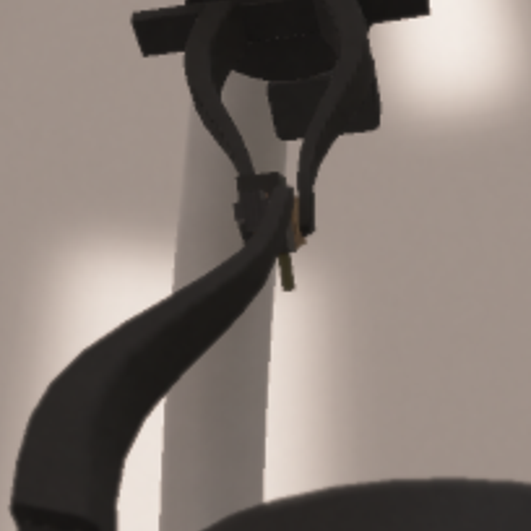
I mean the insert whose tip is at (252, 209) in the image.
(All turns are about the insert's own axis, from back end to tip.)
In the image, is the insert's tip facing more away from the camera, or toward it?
toward
